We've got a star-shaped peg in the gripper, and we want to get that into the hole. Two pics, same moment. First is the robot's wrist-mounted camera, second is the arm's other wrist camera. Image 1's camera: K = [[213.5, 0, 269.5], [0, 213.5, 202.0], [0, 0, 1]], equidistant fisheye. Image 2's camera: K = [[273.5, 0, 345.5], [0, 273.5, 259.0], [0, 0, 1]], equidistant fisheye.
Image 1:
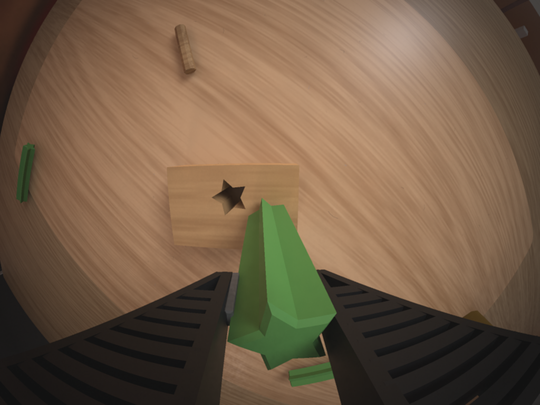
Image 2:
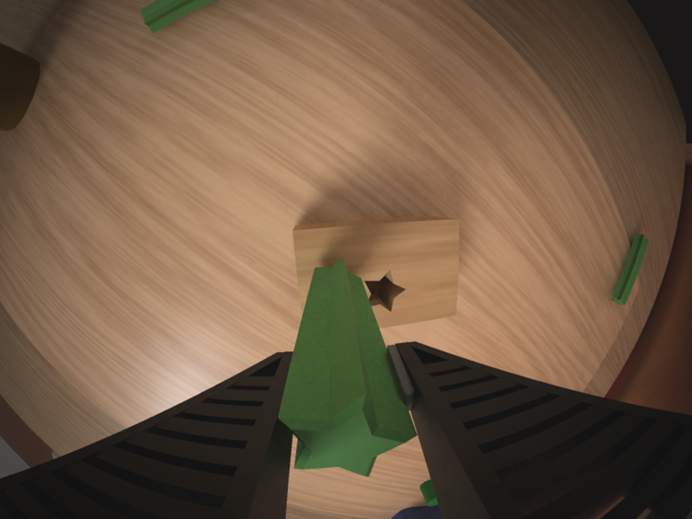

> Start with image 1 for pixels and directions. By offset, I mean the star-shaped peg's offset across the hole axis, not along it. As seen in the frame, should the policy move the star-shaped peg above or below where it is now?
Above
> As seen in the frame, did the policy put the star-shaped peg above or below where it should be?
Below
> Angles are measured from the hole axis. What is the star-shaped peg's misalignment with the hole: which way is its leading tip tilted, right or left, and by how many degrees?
Left, 6 degrees
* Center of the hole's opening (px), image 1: [229, 197]
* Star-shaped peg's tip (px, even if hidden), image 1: [267, 215]
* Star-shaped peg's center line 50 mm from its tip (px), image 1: [273, 258]
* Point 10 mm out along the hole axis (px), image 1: [225, 201]
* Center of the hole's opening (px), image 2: [383, 292]
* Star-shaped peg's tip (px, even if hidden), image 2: [336, 279]
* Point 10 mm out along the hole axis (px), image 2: [390, 299]
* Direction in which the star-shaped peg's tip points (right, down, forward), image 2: [-0.05, -0.21, 0.98]
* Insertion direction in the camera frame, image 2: [-0.15, -0.20, 0.97]
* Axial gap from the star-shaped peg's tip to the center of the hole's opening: 2 mm
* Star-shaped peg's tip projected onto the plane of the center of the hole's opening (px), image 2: [335, 277]
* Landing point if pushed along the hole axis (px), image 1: [268, 214]
